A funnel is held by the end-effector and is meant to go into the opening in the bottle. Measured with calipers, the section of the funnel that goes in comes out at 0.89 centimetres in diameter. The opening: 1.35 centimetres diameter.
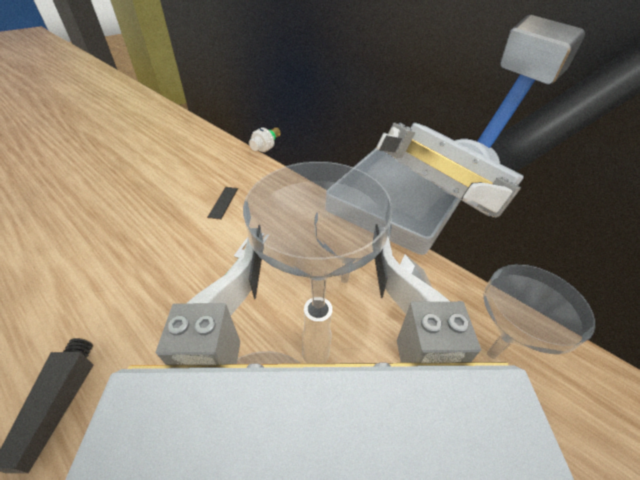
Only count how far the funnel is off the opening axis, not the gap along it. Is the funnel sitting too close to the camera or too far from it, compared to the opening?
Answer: Too close

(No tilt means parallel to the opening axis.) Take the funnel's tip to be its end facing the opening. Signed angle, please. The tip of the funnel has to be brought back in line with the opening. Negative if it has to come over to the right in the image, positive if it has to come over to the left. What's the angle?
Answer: 1.9°
